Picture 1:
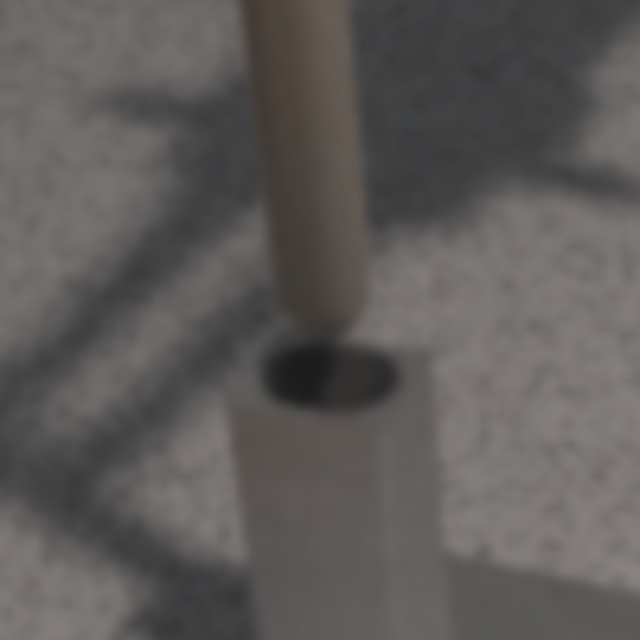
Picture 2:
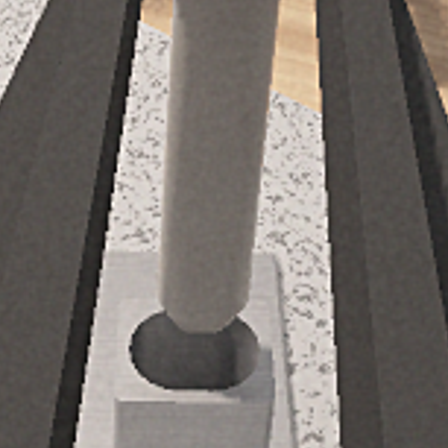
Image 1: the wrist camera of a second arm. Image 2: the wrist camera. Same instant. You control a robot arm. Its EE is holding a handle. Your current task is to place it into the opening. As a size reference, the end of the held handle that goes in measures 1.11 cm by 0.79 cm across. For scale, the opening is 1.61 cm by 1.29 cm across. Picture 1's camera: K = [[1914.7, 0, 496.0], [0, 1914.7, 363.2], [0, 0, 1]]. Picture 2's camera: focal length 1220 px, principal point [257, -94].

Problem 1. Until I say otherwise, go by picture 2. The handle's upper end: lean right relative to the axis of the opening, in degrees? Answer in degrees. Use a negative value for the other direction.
0
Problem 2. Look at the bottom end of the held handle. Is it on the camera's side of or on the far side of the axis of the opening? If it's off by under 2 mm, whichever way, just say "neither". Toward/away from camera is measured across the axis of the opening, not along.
neither
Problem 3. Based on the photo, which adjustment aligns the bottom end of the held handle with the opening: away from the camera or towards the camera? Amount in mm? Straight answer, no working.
Away, 0.8 mm
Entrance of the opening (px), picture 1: [329, 377]
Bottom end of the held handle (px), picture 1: [325, 325]
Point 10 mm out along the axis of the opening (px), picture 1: [322, 301]
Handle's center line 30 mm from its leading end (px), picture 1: [300, 77]
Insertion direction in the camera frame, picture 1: [0.03, 0.83, 0.56]
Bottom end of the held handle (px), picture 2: [200, 317]
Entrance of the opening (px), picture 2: [194, 348]
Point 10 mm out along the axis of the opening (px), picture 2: [199, 289]
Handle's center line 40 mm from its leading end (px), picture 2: [223, 41]
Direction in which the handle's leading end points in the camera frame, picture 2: [-0.08, 0.88, 0.46]
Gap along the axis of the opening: 6.3 mm
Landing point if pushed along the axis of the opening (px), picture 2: [197, 354]
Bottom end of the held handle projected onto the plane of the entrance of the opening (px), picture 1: [330, 372]
